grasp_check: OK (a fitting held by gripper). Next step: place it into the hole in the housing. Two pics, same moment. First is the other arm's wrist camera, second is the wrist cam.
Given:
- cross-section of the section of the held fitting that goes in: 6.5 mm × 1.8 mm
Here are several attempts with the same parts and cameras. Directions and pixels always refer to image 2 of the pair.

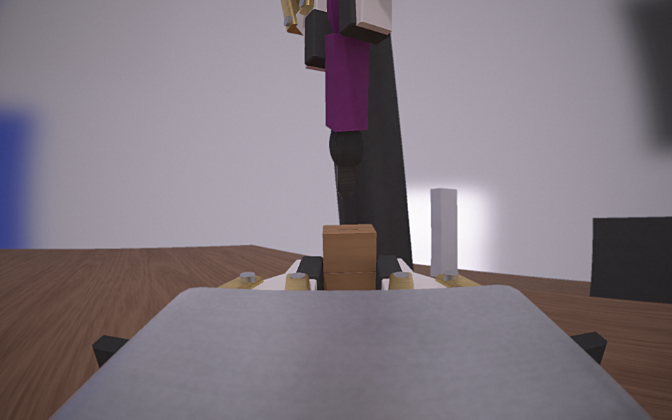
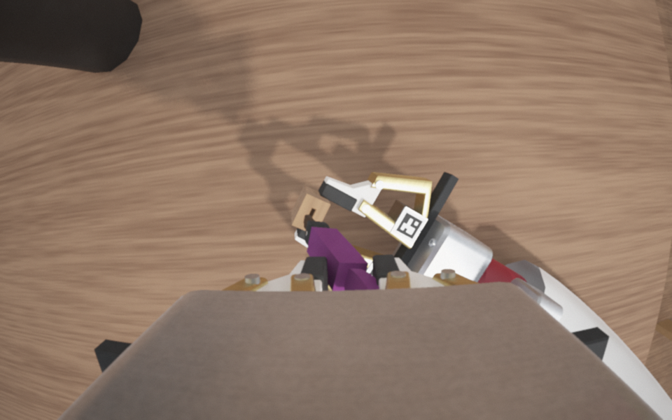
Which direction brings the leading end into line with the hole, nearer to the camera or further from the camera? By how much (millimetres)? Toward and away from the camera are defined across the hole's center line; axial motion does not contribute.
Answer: further, 2.0 mm
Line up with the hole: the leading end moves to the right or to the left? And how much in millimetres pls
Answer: right, 3.4 mm
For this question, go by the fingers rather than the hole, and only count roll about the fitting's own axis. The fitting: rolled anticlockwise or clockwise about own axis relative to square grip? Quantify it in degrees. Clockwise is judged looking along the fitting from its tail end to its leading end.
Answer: clockwise, 16 degrees
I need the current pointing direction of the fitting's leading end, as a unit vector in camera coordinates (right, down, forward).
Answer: [-0.36, -0.34, 0.87]

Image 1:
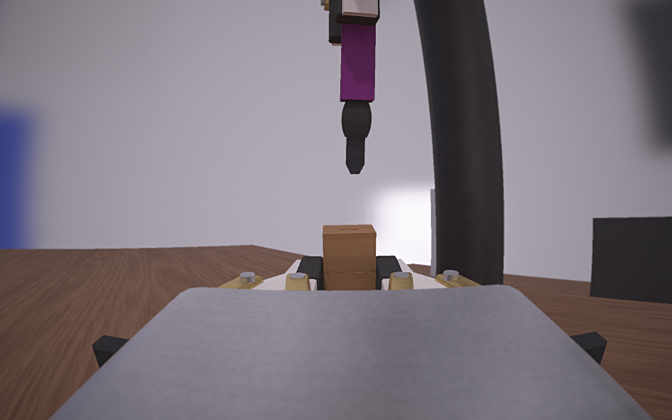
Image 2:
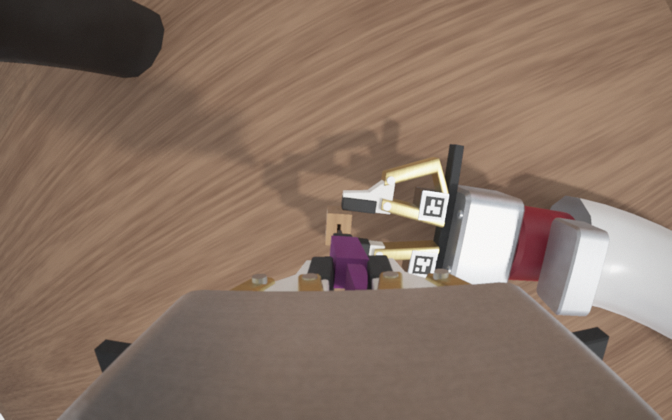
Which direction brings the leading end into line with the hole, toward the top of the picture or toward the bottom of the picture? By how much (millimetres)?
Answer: down, 2.5 mm
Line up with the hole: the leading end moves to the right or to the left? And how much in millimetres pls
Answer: right, 0.7 mm
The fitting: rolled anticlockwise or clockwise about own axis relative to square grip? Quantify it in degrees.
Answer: clockwise, 7 degrees
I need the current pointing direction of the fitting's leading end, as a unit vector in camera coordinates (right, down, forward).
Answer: [-0.08, -0.17, 0.98]
